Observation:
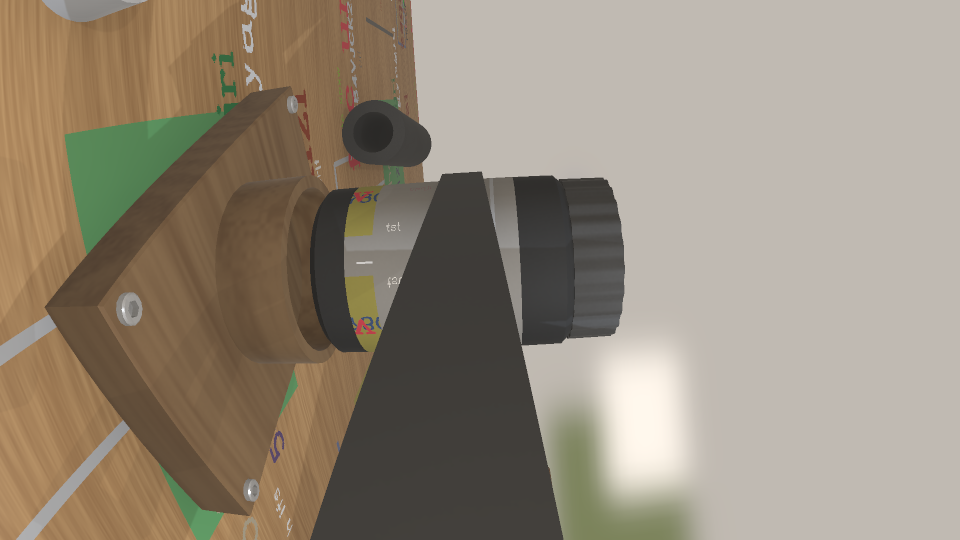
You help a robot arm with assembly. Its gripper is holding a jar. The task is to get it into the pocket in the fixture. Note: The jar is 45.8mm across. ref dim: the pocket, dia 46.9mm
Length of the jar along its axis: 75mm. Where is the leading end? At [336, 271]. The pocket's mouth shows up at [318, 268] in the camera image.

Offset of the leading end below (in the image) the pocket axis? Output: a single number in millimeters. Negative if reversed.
+0.9

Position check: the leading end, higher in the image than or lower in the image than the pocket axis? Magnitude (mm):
0.9 mm lower

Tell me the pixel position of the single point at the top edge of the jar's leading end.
[333, 197]

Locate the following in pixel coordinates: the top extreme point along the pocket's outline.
[315, 188]

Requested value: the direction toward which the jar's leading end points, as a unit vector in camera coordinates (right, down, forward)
[-1.00, 0.05, 0.03]

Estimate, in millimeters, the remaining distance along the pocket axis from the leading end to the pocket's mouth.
5.5 mm

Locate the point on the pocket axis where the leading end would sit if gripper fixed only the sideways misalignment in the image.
[336, 267]
